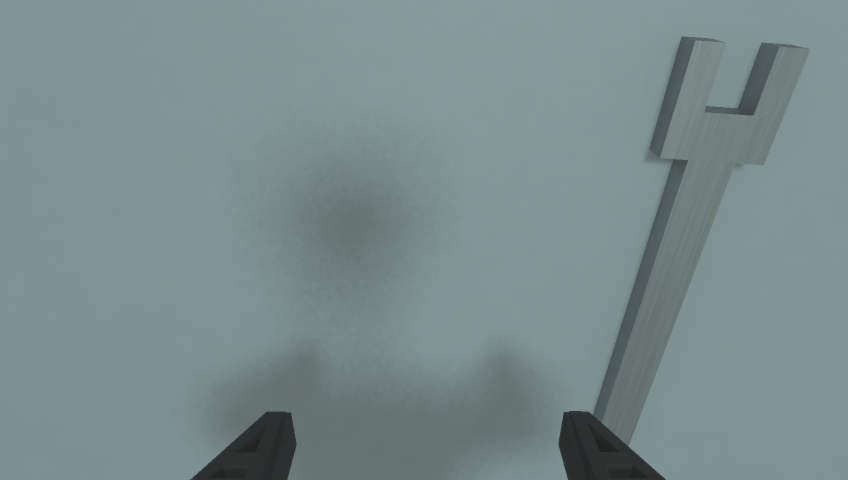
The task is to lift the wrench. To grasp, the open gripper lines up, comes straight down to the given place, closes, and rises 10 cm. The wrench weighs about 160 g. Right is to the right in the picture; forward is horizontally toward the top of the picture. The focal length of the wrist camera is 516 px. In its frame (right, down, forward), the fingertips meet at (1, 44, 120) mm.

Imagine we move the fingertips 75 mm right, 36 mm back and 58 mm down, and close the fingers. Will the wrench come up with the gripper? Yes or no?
Yes

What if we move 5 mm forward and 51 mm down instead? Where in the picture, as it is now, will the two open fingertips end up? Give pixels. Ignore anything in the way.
(328, 288) and (525, 288)

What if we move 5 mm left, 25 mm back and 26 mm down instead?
(307, 417) and (513, 417)

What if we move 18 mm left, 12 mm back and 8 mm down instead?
(235, 436) and (475, 435)

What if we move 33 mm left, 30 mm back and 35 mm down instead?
(227, 405) and (420, 405)
